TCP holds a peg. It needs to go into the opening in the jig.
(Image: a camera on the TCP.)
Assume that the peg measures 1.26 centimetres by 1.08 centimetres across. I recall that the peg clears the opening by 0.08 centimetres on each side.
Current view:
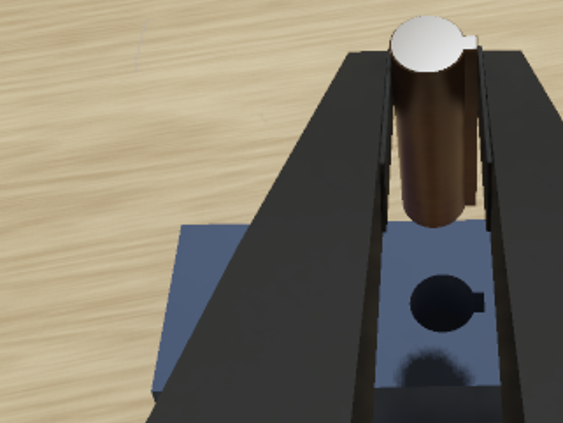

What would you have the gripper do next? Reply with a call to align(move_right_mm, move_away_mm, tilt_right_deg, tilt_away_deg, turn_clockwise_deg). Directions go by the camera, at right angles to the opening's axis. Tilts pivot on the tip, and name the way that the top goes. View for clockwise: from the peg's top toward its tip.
align(1.3, -0.7, 1, 5, 0)
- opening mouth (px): (442, 302)
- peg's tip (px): (434, 200)
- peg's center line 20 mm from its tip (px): (431, 133)
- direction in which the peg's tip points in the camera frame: [0.02, 0.65, 0.76]
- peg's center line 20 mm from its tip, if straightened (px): (432, 124)
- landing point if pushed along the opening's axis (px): (435, 299)
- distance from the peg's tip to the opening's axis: 1 mm
